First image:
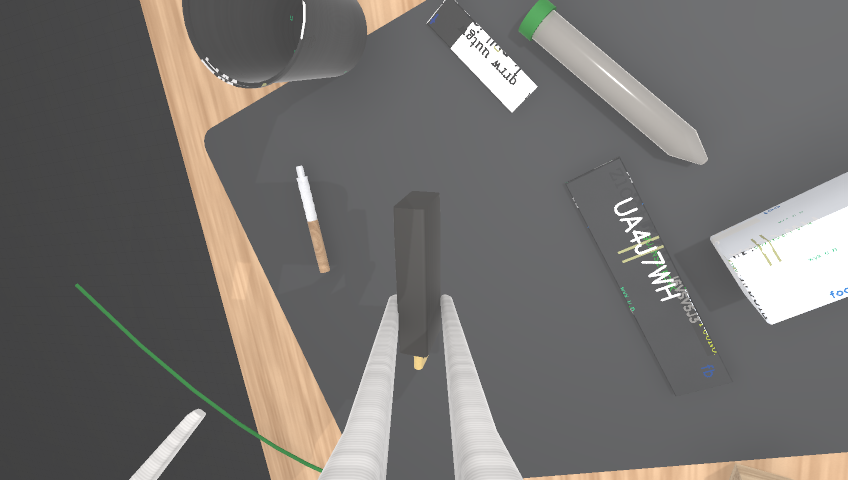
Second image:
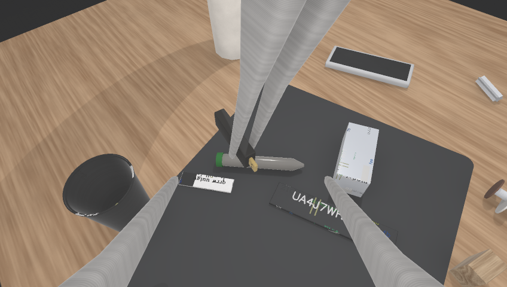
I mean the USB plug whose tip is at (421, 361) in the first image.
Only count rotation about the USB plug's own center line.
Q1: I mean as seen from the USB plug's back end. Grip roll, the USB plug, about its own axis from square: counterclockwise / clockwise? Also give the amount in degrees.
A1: clockwise, 17°
